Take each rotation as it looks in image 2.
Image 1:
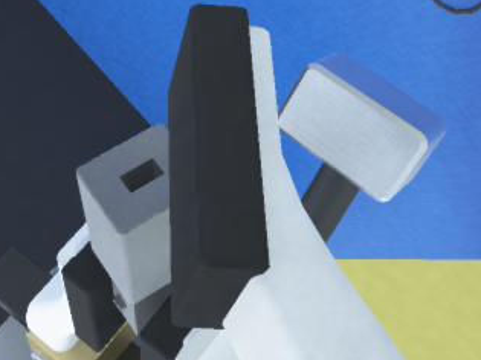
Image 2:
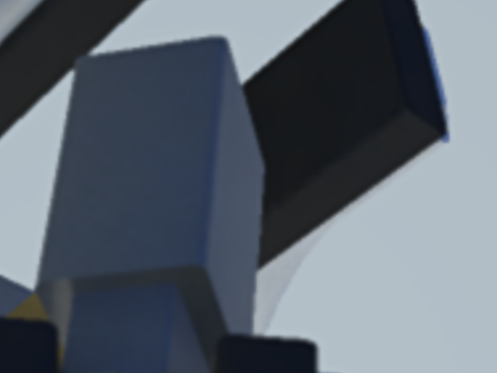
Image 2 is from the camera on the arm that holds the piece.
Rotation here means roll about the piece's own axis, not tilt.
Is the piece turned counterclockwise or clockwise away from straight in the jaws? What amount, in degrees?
Counterclockwise, 18°
